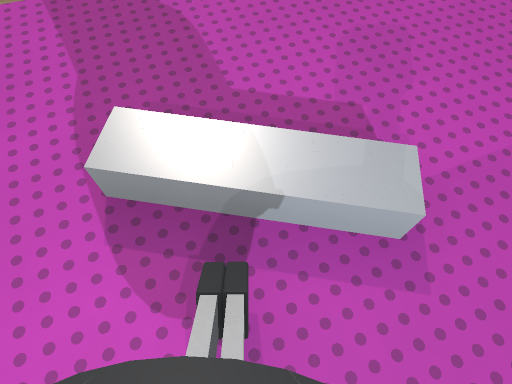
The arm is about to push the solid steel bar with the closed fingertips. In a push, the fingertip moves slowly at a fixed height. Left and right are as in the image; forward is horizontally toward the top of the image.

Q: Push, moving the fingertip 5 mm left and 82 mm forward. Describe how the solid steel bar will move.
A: It slides, and turns clockwise by about 35° (seen from above).
